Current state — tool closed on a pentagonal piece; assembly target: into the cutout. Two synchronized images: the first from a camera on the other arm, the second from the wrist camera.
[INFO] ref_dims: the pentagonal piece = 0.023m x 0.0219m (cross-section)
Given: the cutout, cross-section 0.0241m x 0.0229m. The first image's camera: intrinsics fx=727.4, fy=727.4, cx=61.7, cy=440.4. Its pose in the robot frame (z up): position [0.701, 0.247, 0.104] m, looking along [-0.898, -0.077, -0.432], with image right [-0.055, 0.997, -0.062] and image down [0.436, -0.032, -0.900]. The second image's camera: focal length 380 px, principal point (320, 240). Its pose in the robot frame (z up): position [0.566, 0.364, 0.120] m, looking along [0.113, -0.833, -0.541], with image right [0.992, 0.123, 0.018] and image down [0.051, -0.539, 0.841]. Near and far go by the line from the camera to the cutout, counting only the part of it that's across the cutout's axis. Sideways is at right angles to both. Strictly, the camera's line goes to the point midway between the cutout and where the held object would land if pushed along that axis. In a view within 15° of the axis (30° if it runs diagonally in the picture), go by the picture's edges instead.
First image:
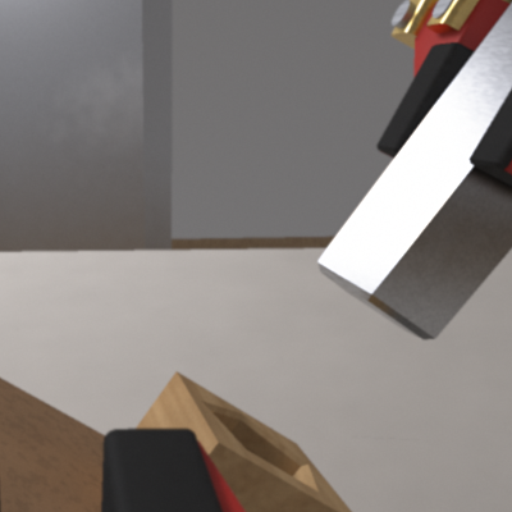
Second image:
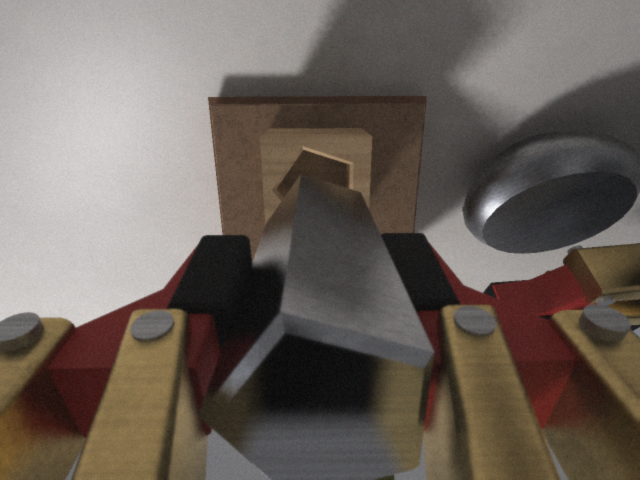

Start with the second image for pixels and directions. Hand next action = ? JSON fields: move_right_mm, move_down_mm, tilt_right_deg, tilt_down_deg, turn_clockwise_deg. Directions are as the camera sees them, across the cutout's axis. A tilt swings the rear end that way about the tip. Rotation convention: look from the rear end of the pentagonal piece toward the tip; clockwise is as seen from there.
{"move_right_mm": 0.0, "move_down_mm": 0.0, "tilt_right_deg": 0, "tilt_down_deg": 0, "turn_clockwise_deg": 0}
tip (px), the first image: (372, 306)
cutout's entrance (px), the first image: (263, 443)
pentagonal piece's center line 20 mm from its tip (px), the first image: (454, 203)
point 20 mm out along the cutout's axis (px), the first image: (333, 355)
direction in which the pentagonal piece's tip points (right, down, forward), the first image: [-0.53, 0.78, 0.33]
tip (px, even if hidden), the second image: (318, 220)
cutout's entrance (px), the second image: (316, 189)
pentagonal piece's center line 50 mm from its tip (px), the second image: (322, 360)
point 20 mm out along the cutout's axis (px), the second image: (317, 208)
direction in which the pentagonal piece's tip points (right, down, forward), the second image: [-0.02, -0.37, 0.93]
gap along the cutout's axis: 30.2 mm
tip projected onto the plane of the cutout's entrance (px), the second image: (316, 189)
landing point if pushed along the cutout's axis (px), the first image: (263, 443)

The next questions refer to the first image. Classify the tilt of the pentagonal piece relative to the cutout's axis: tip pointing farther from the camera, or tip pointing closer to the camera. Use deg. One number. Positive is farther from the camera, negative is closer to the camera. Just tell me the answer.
0
